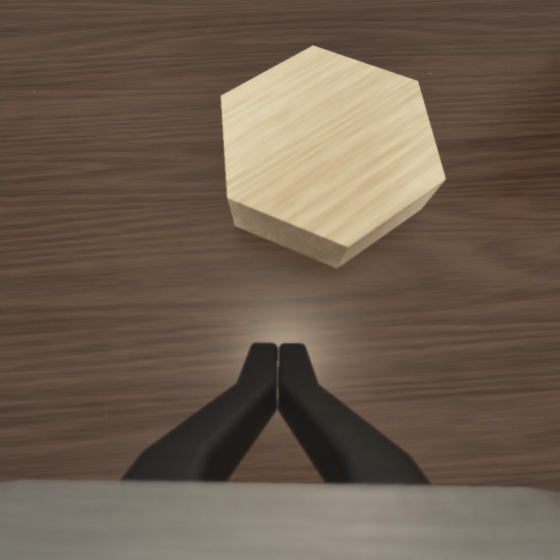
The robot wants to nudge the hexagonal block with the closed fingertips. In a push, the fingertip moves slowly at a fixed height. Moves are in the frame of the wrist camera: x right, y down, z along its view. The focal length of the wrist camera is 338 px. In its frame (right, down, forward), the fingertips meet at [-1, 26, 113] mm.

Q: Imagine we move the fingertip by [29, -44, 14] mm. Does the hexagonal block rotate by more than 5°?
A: Yes
